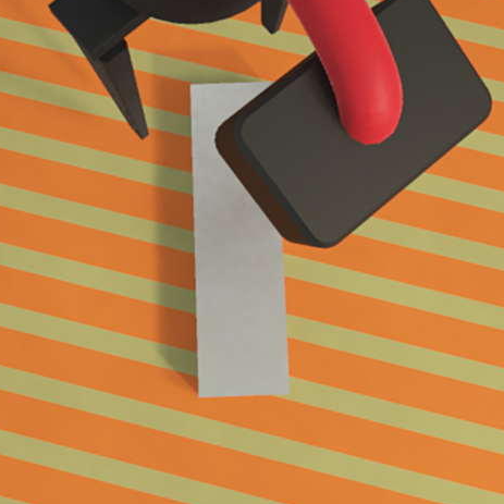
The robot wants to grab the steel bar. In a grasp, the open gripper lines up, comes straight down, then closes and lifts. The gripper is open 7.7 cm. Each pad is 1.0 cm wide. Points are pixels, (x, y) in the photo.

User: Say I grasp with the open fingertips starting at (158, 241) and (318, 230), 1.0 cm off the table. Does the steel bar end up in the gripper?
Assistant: Yes
